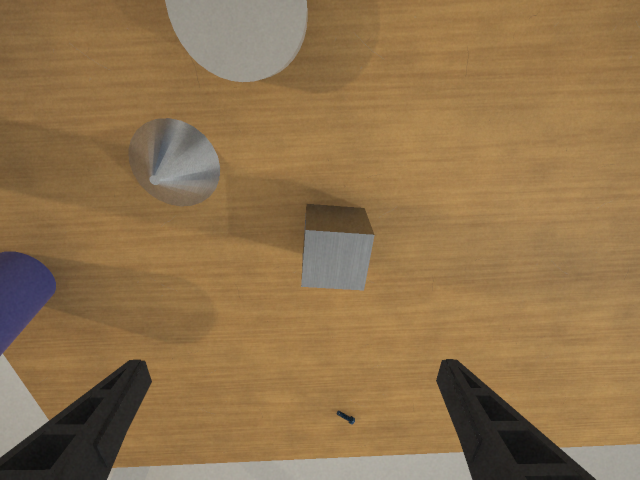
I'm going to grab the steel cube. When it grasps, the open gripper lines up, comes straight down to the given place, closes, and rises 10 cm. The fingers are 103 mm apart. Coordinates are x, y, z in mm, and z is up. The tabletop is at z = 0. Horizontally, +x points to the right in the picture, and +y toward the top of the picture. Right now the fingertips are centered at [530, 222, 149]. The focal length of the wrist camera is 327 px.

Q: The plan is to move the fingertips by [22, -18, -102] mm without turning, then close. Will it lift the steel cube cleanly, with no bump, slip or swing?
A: No

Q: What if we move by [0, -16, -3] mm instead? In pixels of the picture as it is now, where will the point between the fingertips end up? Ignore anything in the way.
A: [297, 393]

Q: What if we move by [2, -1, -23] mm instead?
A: [302, 326]

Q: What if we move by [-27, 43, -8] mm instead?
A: [205, 257]

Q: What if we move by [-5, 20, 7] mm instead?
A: [275, 344]
